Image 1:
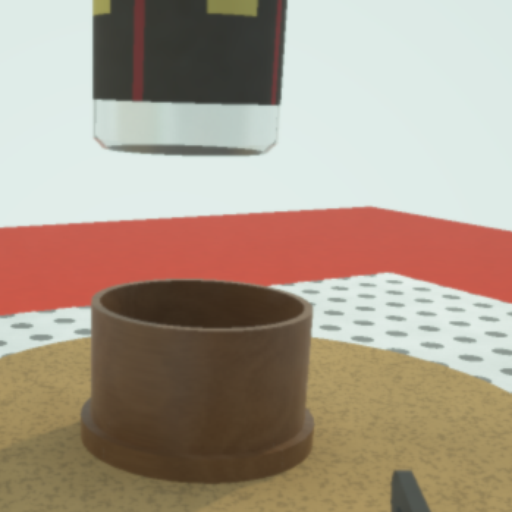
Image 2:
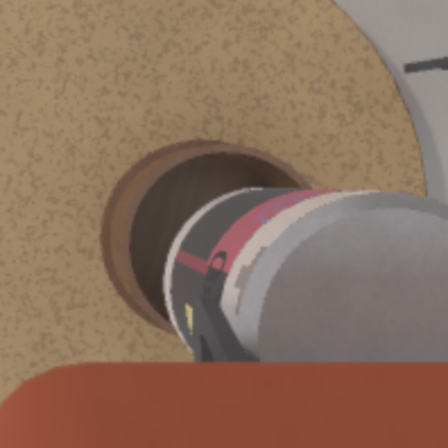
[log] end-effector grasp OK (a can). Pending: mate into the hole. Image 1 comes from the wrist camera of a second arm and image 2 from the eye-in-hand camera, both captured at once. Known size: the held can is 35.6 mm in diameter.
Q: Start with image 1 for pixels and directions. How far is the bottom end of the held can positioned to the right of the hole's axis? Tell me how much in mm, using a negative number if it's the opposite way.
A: -5

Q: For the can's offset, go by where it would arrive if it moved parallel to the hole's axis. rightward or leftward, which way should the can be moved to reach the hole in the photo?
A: rightward

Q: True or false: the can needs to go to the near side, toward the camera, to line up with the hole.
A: True

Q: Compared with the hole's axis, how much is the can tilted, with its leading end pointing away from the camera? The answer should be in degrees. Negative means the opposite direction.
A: 0

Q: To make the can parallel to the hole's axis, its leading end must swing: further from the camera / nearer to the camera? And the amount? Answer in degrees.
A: 0°
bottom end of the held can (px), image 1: (184, 149)
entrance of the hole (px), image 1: (201, 301)
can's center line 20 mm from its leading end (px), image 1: (188, 39)
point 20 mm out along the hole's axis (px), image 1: (206, 201)
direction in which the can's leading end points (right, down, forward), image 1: [-0.03, 0.96, 0.29]
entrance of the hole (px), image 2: (225, 246)
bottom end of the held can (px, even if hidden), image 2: (260, 283)
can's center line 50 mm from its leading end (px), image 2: (363, 327)
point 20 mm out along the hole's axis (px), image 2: (248, 254)
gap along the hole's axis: 29 mm
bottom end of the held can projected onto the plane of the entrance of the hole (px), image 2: (224, 268)
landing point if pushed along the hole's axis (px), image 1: (179, 299)
